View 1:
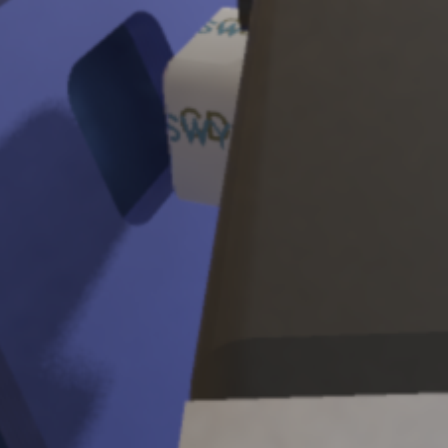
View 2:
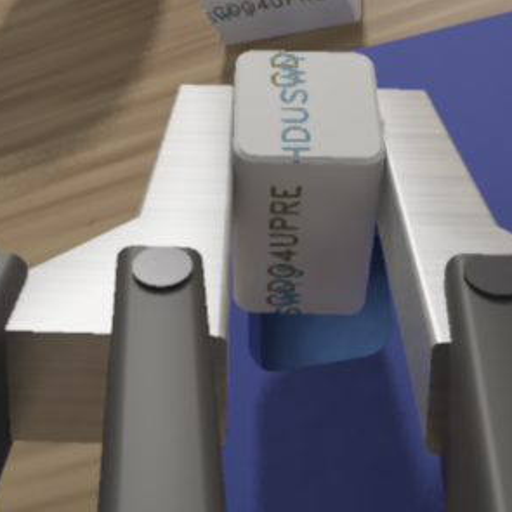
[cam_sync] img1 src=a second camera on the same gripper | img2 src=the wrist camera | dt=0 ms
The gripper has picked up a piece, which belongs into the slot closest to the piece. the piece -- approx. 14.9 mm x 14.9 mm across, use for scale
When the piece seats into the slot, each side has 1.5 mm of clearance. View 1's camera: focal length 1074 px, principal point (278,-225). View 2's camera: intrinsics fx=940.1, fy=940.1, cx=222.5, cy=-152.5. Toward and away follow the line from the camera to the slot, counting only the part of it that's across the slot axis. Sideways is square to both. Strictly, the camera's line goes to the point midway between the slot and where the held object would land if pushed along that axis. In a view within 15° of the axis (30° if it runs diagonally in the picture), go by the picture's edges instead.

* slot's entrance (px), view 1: (141,112)
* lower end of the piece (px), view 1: (199,99)
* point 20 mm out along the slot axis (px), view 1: (303,74)
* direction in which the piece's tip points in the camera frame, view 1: [-0.93, -0.02, 0.37]
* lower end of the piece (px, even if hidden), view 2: (297,255)
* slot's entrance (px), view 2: (316,289)
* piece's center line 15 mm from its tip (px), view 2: (302,172)
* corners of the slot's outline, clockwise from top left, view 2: (248,237), (379,210), (396,350), (248,376)
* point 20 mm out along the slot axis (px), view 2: (260,194)
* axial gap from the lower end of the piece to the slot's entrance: 7.6 mm
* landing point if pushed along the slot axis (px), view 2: (317,289)
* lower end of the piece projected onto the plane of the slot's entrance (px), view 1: (141,113)

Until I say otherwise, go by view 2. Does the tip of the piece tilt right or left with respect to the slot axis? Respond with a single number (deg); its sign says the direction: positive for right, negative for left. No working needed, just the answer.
-20

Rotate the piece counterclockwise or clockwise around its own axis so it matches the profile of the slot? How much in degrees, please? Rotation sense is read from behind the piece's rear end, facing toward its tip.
0°
